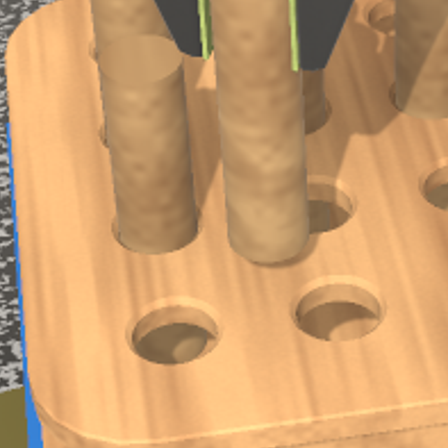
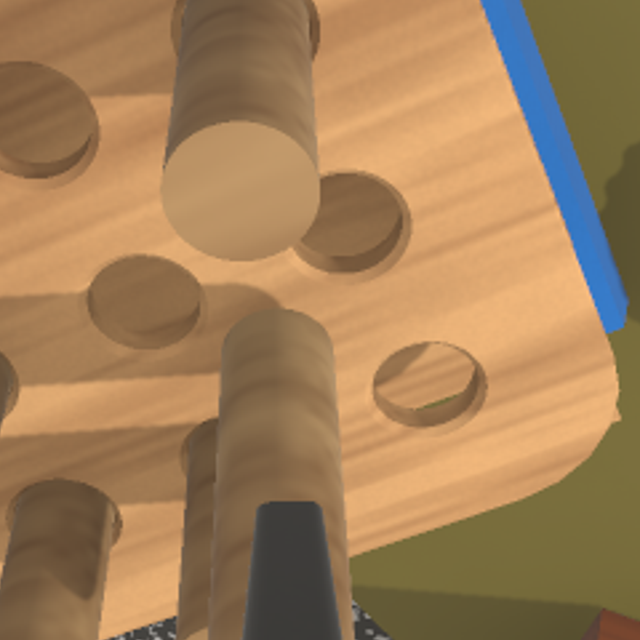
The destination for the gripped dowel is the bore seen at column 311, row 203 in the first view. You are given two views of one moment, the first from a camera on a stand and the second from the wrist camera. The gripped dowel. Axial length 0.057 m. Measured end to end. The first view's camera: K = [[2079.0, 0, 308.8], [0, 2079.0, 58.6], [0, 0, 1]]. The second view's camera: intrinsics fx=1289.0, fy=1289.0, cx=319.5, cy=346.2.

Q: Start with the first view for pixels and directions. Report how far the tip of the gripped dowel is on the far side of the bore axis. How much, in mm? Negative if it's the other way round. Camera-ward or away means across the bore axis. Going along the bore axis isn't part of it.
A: -13.6

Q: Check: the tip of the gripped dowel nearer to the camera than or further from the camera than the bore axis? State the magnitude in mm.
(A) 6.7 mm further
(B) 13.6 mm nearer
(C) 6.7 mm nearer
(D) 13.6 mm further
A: B

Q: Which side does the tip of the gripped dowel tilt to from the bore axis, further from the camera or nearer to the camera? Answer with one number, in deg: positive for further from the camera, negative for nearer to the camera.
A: 0
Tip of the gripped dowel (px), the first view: [268, 235]
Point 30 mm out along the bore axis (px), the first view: [304, 50]
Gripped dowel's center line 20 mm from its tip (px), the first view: [262, 131]
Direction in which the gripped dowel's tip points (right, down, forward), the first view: [0.04, 0.81, 0.59]
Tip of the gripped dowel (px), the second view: [277, 354]
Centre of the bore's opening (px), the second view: [143, 309]
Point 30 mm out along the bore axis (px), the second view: [118, 490]
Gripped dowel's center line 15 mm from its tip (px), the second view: [278, 442]
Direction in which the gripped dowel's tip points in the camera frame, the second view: [-0.03, -0.59, 0.81]
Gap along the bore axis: 5.5 mm
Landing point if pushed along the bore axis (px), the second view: [277, 326]
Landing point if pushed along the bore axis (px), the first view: [270, 262]
